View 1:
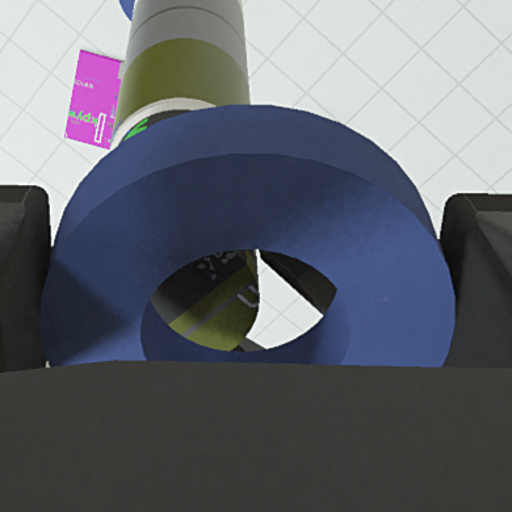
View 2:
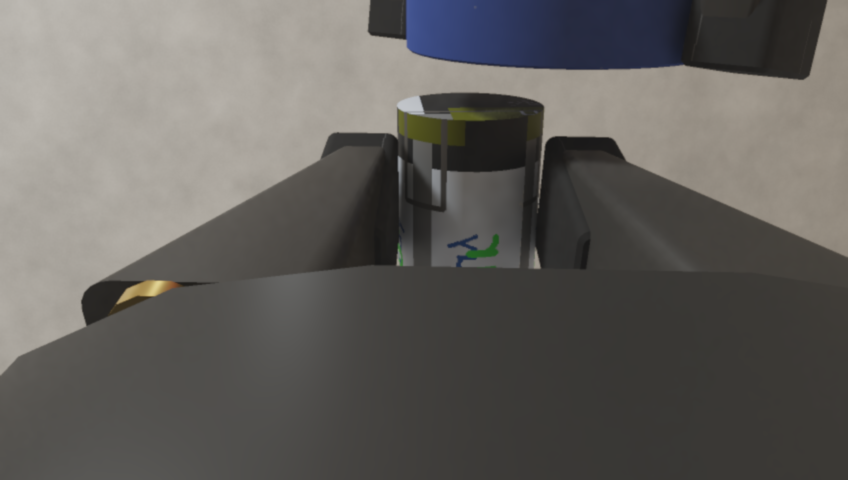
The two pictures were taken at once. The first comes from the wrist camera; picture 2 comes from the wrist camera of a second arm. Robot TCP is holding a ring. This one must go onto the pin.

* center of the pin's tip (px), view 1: [175, 302]
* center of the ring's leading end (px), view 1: [242, 277]
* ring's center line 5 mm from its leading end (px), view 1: [243, 309]
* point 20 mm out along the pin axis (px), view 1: [169, 435]
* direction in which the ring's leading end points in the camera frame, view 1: [0.03, -0.62, 0.78]
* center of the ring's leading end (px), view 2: [555, 49]
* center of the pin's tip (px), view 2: [470, 105]
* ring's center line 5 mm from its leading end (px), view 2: [558, 6]
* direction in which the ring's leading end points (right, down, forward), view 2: [0.00, 0.93, 0.37]
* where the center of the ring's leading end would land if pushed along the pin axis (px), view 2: [552, 102]
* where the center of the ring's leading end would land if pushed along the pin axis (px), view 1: [240, 239]

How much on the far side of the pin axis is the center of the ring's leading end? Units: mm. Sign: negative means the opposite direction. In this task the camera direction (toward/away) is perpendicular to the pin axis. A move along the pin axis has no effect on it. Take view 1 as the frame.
-8

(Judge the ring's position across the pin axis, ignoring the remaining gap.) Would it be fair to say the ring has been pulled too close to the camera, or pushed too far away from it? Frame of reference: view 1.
pulled
